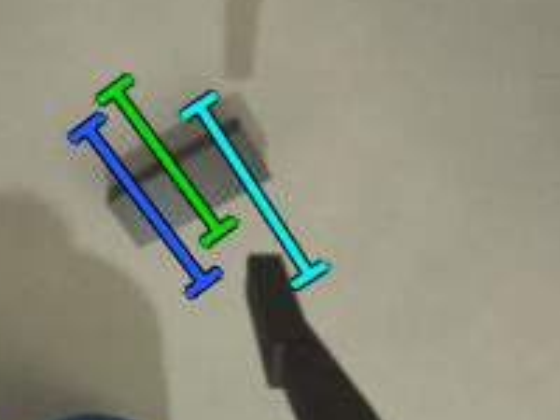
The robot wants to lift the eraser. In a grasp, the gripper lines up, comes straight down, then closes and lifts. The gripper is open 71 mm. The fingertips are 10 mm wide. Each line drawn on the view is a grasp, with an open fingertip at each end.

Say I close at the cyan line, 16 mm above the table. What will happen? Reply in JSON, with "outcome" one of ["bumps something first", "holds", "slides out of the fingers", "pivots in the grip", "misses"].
{"outcome": "misses"}
